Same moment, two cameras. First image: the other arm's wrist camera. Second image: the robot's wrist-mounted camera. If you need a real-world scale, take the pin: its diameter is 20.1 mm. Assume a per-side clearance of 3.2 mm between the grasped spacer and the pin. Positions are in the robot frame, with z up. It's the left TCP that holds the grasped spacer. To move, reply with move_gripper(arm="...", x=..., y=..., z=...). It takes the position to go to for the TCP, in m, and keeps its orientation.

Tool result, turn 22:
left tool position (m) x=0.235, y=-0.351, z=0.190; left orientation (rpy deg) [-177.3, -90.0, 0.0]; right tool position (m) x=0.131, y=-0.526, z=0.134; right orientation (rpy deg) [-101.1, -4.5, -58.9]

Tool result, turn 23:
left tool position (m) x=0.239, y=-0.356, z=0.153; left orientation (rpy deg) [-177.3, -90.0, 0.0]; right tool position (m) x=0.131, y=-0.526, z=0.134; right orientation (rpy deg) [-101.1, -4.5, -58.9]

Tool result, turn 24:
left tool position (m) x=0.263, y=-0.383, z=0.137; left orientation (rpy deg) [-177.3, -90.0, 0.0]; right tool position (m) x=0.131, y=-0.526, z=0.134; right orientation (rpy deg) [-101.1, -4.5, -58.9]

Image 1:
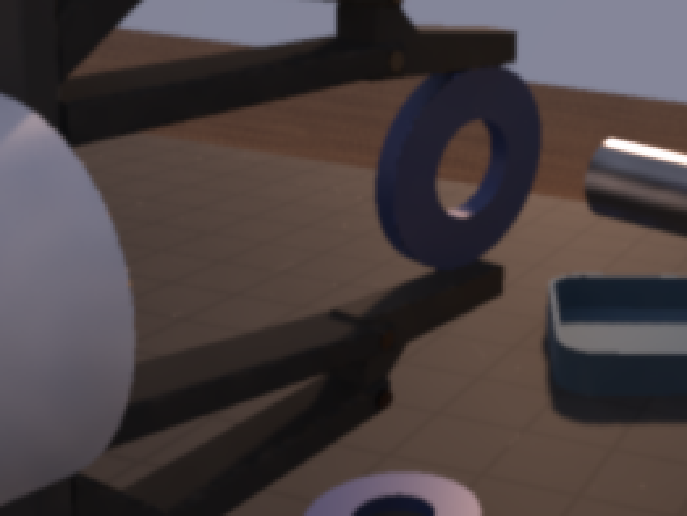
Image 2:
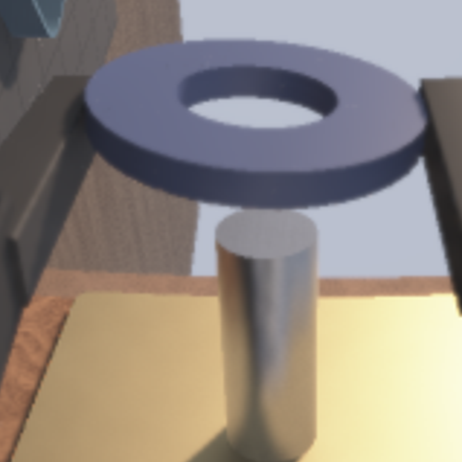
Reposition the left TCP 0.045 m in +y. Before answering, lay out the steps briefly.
Now at x=0.263, y=-0.383, z=0.137
Move by x=0.000, y=0.045, z=0.000
x: 0.263 + 0.000 = 0.263
y: -0.383 + 0.045 = -0.338
z: 0.137 + 0.000 = 0.137
Answer: move_gripper(arm="left", x=0.263, y=-0.338, z=0.137)
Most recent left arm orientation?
[-177.3, -90.0, 0.0]
